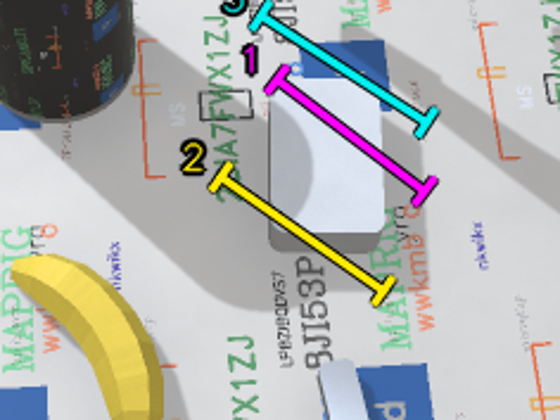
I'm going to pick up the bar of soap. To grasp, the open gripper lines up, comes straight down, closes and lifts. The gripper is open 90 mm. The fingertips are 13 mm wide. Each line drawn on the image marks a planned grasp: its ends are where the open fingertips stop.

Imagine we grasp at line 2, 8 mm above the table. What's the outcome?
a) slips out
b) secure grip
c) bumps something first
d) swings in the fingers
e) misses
a
